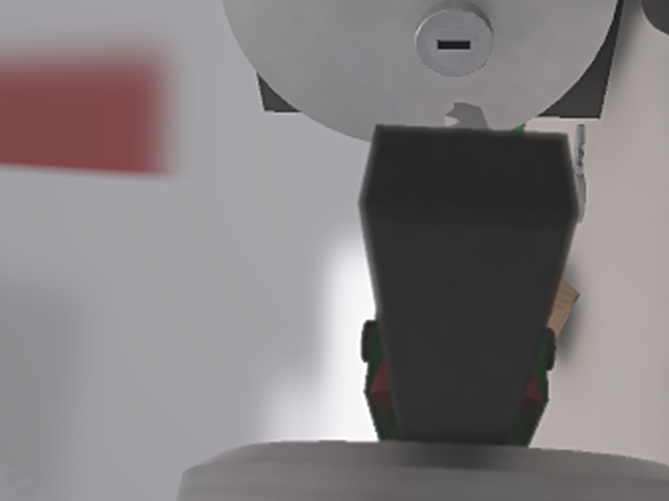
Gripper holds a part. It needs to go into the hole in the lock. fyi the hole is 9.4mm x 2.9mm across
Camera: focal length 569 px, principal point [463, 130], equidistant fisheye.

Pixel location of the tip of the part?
[459, 107]
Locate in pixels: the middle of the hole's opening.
[453, 44]
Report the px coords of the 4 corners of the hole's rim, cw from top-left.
[436, 39], [471, 40], [470, 49], [436, 48]
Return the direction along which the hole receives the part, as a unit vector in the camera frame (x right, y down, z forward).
[-0.01, -0.61, 0.79]
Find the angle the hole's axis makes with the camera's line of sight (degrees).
29
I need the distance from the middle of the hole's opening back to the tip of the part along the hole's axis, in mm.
29.2
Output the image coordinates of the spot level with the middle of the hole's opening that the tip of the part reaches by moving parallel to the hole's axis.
[459, 46]
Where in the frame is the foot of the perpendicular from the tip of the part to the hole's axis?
[453, 105]
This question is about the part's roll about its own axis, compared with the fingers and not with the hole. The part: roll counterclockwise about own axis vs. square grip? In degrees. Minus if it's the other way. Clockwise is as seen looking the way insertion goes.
-1
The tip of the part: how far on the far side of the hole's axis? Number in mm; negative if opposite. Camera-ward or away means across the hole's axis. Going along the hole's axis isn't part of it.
0.5
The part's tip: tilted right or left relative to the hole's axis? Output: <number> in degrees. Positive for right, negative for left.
-8
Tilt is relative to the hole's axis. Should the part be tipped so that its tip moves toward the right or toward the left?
Its tip should move toward the right.
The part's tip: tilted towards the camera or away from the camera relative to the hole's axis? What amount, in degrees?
10° away
